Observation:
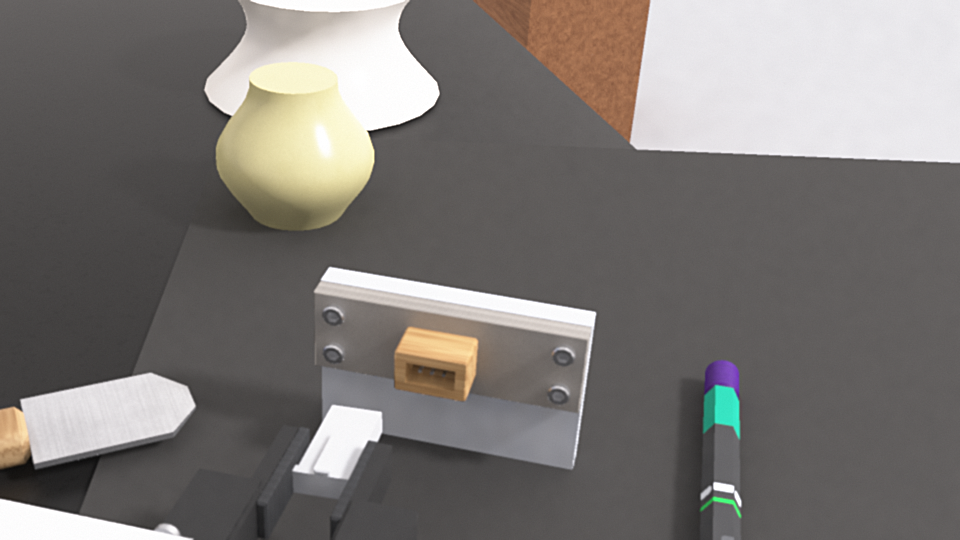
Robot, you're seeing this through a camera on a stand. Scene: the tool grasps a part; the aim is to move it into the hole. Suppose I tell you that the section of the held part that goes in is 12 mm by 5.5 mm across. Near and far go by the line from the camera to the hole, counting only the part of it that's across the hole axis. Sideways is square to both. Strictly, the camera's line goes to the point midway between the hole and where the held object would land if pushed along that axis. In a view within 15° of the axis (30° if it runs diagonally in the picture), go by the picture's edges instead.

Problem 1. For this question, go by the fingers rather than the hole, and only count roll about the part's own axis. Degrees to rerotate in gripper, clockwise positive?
+2.8°
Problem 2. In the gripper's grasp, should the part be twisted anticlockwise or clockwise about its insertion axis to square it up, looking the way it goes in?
Clockwise
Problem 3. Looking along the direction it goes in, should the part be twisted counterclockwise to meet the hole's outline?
No.
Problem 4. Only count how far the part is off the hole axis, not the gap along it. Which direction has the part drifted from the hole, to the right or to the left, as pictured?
It has drifted to the left.
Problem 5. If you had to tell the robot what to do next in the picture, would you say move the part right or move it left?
I'd say move it right.
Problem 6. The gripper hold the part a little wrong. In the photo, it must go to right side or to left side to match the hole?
Right side
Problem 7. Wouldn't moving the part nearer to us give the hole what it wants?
Yes
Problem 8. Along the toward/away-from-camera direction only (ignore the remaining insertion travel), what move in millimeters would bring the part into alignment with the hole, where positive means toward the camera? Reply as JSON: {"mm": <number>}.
{"mm": 9}
